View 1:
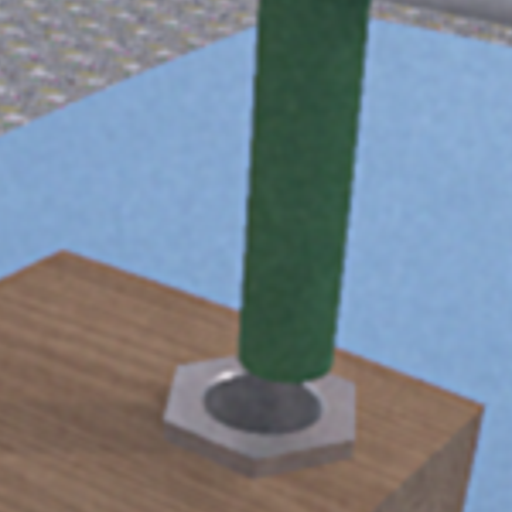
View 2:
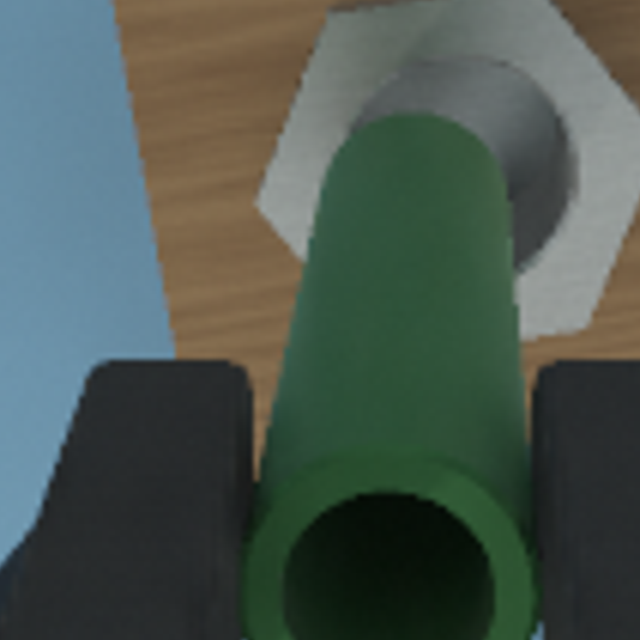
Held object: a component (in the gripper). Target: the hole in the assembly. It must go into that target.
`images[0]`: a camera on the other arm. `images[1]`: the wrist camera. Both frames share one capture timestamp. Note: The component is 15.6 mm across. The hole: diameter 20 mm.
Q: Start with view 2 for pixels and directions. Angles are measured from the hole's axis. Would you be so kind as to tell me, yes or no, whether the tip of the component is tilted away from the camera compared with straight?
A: Yes

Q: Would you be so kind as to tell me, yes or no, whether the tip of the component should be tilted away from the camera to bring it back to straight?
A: No

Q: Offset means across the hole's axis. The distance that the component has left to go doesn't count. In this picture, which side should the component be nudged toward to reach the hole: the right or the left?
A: It should be nudged toward the right.

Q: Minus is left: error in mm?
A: -4 mm
